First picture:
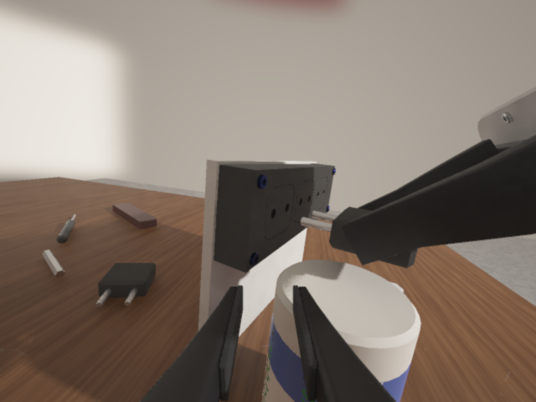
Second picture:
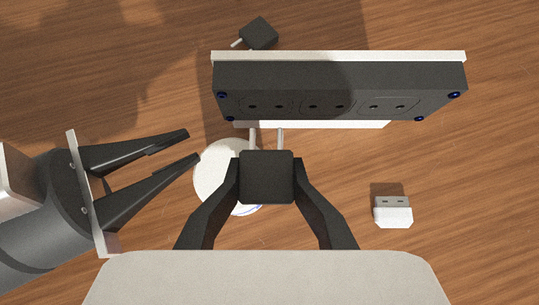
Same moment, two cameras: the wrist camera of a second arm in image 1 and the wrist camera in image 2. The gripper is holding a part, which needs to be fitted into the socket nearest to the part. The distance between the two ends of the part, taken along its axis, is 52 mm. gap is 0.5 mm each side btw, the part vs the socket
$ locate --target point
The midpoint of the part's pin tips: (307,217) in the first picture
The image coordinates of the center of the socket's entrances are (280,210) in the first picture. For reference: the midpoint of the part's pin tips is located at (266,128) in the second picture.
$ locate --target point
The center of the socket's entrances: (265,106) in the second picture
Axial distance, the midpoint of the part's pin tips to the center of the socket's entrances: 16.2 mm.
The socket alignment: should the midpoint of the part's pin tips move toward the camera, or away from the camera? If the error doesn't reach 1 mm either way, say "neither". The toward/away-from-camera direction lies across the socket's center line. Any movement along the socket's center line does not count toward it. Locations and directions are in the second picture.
neither
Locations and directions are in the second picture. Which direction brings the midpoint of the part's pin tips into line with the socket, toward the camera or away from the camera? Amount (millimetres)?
0.3 mm toward
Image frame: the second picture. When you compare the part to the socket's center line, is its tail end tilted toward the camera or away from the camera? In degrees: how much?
0 deg
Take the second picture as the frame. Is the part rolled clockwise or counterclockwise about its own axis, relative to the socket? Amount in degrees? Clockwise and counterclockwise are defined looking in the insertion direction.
0 deg
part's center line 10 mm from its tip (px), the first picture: (324,221)
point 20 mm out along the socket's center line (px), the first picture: (313,218)
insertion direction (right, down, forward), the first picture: [-0.88, -0.19, 0.44]
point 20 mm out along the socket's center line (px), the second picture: (265,133)
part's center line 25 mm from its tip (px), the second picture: (266,163)
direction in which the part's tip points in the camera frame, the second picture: [0.00, -0.96, 0.26]
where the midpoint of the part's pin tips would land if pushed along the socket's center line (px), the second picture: (266,107)
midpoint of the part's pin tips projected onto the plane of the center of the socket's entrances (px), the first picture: (281,211)
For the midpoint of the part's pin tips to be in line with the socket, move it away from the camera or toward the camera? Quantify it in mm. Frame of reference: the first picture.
0.4 mm toward
